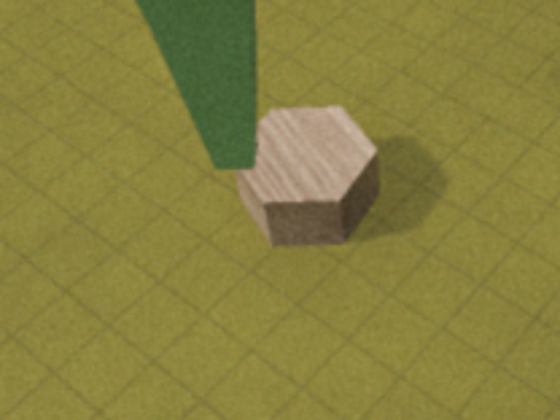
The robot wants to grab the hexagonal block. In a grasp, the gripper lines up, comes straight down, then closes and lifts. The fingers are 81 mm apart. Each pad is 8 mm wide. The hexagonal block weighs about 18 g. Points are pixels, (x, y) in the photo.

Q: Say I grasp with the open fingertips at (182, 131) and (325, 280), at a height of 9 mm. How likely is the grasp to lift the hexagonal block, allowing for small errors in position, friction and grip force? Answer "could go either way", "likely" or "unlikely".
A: could go either way
